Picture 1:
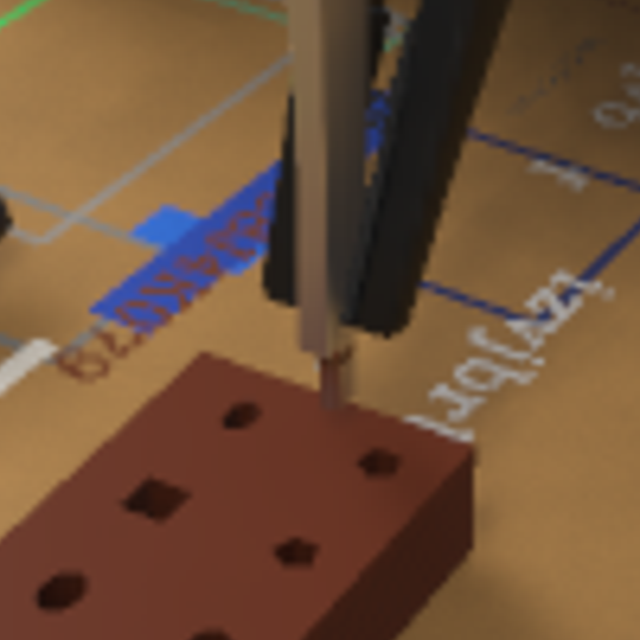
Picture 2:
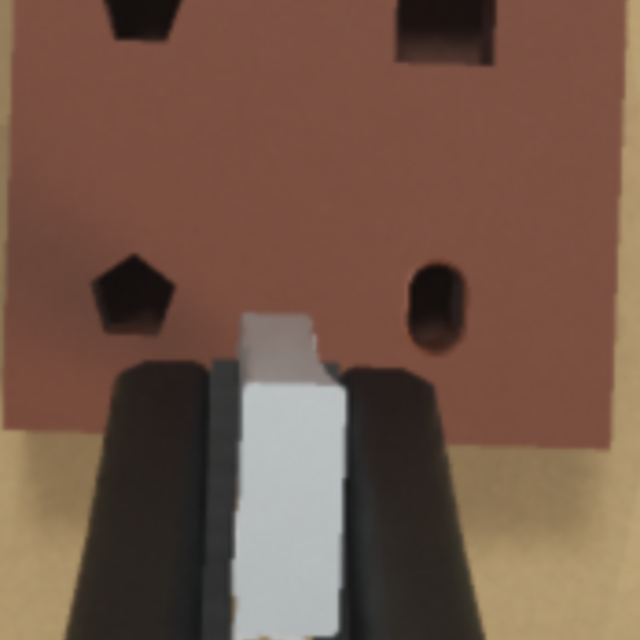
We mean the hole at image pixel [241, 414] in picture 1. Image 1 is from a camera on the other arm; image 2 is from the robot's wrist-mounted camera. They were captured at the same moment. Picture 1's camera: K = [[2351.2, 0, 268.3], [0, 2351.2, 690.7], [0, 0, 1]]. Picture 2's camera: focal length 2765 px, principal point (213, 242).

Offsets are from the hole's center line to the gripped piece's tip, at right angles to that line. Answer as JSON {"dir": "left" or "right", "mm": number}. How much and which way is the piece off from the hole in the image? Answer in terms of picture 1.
{"dir": "right", "mm": 11.4}

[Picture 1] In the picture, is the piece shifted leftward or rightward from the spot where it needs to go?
It's shifted rightward.

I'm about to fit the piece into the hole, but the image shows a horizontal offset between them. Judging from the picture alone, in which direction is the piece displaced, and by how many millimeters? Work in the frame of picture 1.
Right, 11.4 mm.

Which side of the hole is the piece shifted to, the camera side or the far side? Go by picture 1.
The camera side, 1.3 mm.

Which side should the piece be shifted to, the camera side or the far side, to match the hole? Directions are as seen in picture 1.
The far side, 1.3 mm.
